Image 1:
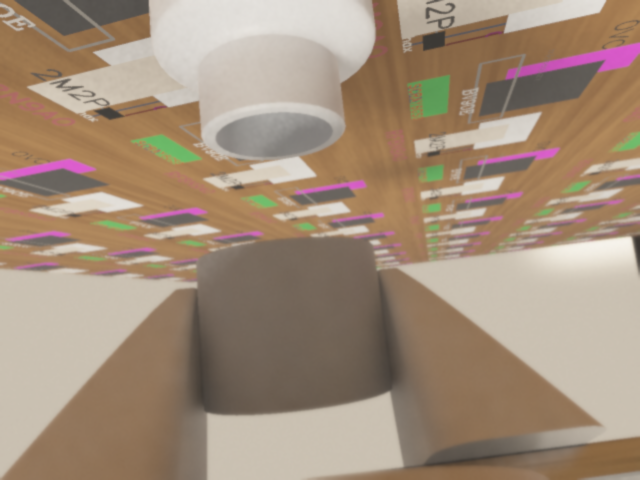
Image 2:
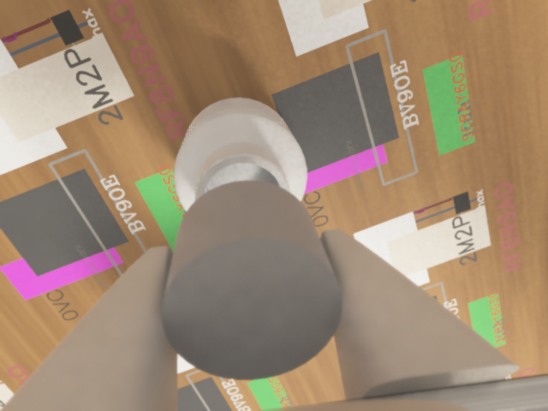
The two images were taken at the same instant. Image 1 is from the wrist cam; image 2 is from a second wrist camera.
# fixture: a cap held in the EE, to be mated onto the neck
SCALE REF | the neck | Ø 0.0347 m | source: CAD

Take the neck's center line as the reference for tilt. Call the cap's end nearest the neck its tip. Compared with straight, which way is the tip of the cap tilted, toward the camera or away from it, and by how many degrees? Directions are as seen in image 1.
Away from the camera, 2°

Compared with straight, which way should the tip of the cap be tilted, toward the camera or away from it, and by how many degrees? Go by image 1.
Toward the camera, 2°

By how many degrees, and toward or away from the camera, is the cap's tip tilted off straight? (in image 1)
2 degrees, away from the camera.

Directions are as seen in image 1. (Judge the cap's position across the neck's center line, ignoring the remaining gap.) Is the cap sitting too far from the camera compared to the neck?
No

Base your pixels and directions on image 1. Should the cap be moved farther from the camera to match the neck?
Yes
